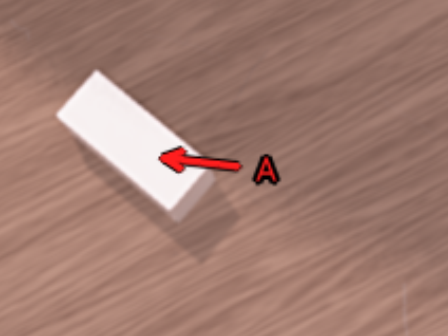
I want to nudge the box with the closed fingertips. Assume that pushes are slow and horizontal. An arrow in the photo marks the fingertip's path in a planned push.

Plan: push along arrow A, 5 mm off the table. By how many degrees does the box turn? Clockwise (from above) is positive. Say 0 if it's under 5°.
12
